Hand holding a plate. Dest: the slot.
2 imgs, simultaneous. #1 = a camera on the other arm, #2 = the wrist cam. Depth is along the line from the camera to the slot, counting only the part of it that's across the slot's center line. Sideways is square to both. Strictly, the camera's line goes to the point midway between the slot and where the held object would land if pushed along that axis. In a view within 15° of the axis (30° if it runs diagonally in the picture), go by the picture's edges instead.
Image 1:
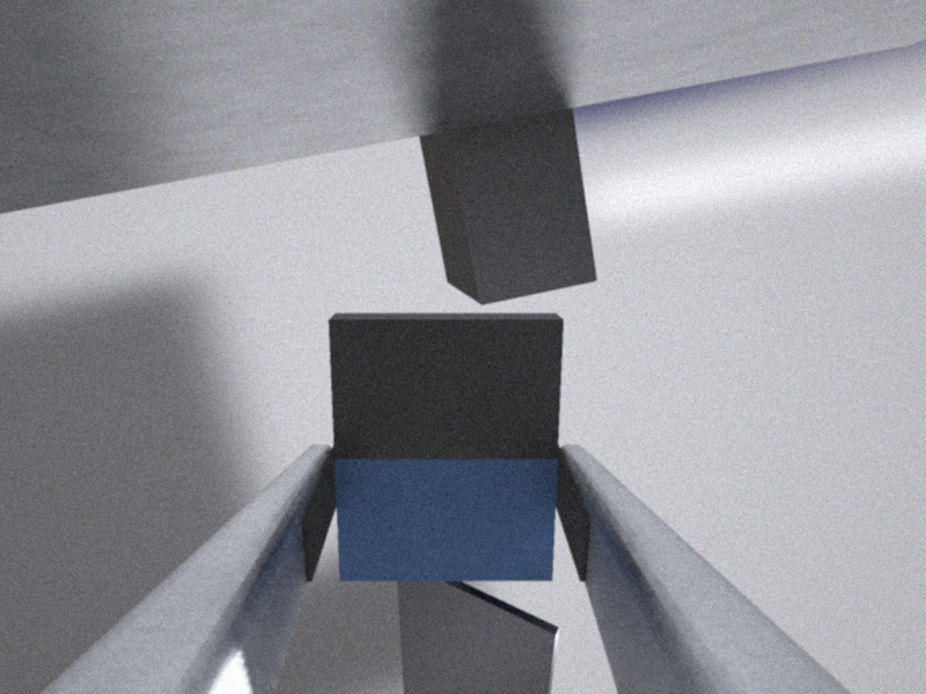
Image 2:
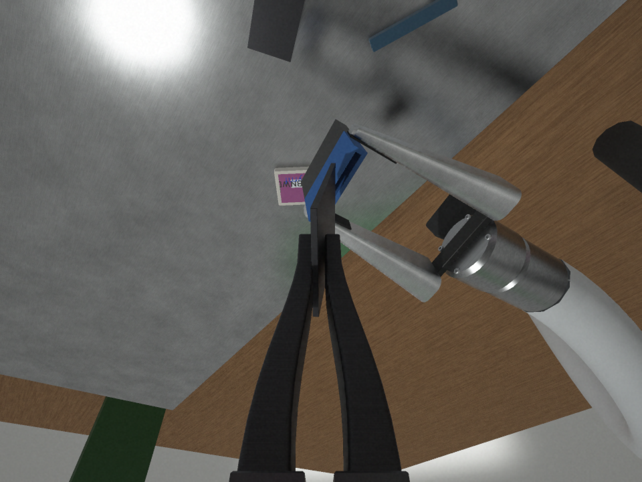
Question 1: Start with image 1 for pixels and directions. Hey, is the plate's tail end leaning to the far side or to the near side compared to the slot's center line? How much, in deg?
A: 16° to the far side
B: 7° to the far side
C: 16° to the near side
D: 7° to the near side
A

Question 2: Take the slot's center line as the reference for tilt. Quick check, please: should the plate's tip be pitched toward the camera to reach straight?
No

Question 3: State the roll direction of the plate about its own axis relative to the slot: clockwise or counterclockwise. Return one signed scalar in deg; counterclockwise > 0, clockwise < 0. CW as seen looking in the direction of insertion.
+30

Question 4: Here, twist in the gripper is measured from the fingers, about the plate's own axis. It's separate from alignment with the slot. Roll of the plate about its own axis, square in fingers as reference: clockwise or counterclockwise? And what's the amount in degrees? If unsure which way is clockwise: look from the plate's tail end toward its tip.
1° counterclockwise
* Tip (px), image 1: [472, 590]
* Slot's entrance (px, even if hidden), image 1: [446, 570]
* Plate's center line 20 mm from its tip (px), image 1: [471, 639]
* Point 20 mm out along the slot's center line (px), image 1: [446, 636]
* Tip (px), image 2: [333, 202]
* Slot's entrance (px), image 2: [336, 188]
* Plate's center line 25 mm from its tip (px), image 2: [329, 216]
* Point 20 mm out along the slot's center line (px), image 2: [342, 202]
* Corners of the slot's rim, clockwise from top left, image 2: [355, 152], [361, 155], [319, 221], [314, 219]
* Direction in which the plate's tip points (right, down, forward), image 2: [0.12, -0.42, 0.90]
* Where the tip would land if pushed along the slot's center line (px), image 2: [331, 198]
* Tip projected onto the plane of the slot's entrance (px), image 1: [473, 571]

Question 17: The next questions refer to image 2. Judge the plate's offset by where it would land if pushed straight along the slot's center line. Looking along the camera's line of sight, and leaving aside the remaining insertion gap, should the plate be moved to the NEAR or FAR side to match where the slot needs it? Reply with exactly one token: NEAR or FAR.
NEAR

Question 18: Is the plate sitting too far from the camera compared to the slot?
Yes
